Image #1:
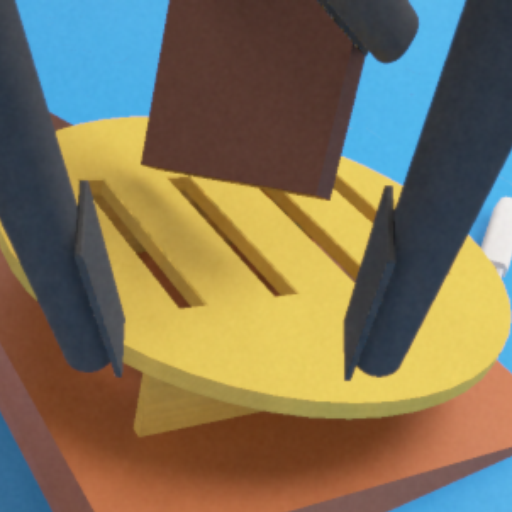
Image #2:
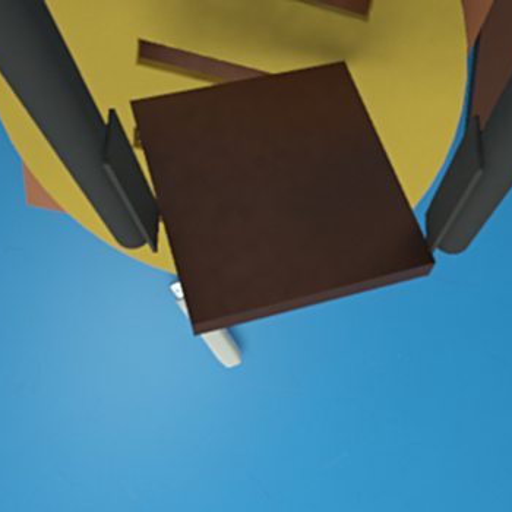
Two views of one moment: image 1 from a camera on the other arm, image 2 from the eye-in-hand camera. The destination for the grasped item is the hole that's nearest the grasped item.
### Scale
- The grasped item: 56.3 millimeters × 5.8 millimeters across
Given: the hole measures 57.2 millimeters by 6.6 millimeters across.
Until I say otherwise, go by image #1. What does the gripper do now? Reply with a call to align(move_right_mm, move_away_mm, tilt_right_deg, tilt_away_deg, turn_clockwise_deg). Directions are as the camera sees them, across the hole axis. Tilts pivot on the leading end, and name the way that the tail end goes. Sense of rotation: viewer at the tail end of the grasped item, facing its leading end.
align(2.6, 2.0, 1, -27, 13)
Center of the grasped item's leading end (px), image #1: (228, 181)
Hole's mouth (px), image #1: (228, 230)
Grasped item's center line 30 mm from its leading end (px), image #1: (257, 43)
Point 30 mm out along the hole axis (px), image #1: (256, 108)
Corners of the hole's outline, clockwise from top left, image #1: (166, 176), (188, 175), (298, 292), (275, 295)
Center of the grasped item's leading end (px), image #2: (240, 88)
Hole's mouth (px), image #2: (242, 78)
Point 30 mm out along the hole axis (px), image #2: (233, 133)
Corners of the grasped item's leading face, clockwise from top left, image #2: (128, 99), (344, 59), (341, 77), (133, 117)
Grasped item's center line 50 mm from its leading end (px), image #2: (299, 251)
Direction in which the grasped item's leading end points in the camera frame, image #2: [-0.30, -0.90, 0.33]
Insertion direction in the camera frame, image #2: [0.01, -0.75, 0.66]
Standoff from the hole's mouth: 1.3 cm
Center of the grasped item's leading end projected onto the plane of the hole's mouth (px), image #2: (243, 66)
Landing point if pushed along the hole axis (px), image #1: (217, 231)
